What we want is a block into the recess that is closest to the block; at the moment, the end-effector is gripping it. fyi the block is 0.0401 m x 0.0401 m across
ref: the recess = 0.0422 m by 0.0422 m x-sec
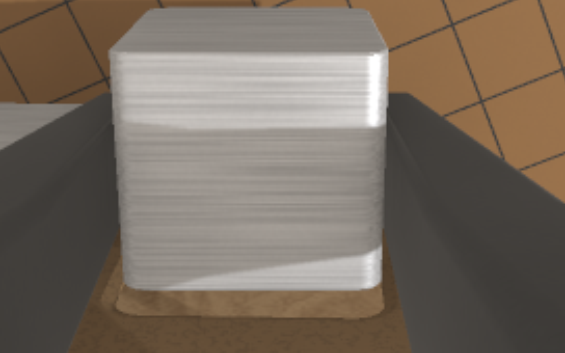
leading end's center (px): [256, 237]
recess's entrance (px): [256, 250]
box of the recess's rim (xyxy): [108, 202, 386, 314]
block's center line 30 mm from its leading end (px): [254, 69]
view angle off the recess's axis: 64°
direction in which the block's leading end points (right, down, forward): [0.00, 0.95, 0.30]
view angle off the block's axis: 66°
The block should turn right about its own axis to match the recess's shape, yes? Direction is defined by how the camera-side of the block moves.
no
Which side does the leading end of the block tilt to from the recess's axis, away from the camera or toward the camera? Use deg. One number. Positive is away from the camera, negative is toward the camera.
-1
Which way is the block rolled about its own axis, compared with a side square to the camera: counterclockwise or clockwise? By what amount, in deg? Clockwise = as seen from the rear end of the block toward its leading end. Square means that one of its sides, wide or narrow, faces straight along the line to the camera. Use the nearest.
clockwise, 2°
